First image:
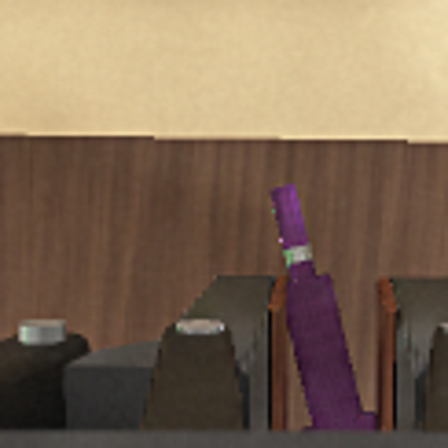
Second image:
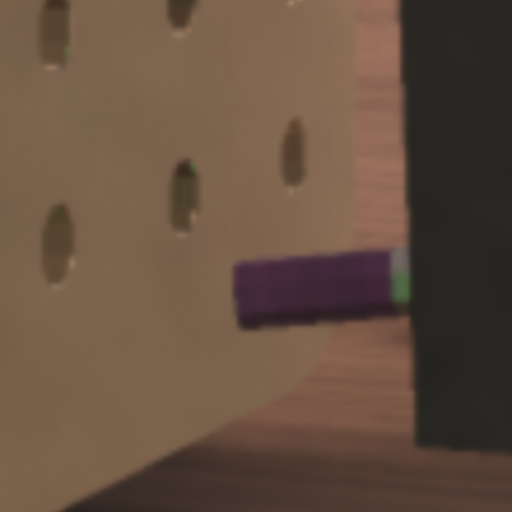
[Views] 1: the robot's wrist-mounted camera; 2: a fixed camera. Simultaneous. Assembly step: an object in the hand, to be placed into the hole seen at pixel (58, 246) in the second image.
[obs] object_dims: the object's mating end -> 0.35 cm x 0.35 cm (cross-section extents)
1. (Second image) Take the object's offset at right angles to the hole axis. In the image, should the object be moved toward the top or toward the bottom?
Top

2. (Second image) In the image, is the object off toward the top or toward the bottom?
Bottom

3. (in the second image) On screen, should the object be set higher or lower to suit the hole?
higher

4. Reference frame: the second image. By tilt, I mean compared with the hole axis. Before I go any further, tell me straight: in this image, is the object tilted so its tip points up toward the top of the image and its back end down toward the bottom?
No

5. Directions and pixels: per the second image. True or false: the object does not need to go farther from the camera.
True

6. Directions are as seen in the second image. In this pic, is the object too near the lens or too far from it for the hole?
Too far

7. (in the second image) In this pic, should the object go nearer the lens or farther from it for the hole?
Nearer

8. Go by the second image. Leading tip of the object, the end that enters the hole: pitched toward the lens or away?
Toward the lens

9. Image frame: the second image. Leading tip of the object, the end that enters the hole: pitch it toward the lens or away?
Away
